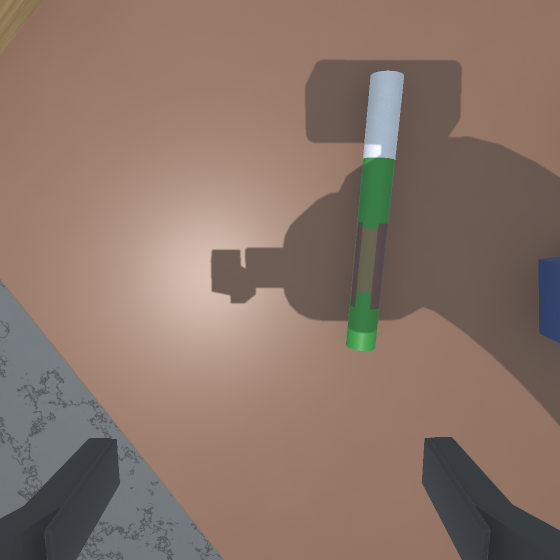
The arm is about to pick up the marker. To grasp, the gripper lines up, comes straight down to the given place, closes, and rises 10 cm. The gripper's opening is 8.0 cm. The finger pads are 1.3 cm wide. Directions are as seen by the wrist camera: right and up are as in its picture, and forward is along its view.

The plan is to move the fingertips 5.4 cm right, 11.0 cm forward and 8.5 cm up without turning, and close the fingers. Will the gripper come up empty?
No.
